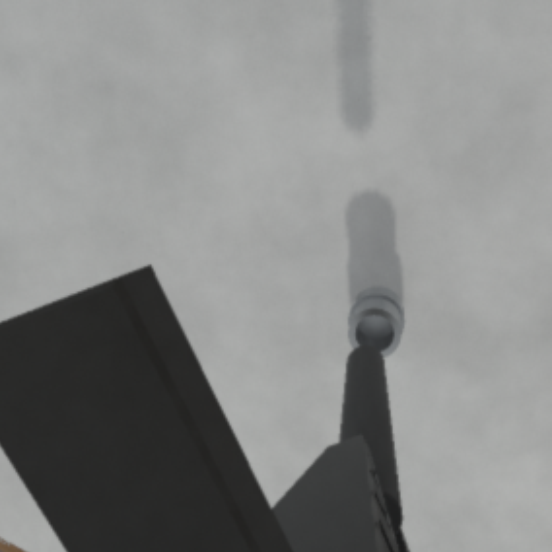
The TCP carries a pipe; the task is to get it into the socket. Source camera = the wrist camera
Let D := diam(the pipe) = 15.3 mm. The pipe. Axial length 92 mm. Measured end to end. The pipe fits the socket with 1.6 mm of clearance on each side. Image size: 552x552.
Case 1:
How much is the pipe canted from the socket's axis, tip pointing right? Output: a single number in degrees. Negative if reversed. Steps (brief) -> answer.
Tip at (365, 363)
50 mm back along its center line: (366, 424)
If it were straight, that would be at (355, 424)
The difference has a component of 10.7 px right
At about 3.36 px/mm, that's 10.7 / 3.36 = 3.2 mm
Its tail end leans asin(3.2 / 50) = 4° that way, so its tip points left
Answer: -4
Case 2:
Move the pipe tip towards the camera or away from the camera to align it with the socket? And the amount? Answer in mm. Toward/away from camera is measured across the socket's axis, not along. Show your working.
Tip at (365, 363), socket at (374, 334)
Gap along the axis ≈ 36.1 mm
Pushed straight in, it lands at (370, 335)
Its miss has a component of 2.2 px away from the camera
Scale that way ≈ 2.02 px/mm
Offset = 2.2 / 2.02 = 1.1 mm
Answer: 1.1 mm towards
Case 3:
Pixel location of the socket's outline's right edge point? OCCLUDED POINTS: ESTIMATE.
(394, 337)
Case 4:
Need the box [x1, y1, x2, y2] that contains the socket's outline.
[355, 315, 394, 352]
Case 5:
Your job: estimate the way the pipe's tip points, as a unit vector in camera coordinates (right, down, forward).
[-0.03, -0.23, 0.97]
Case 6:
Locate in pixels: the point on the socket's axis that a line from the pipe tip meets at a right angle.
(370, 361)
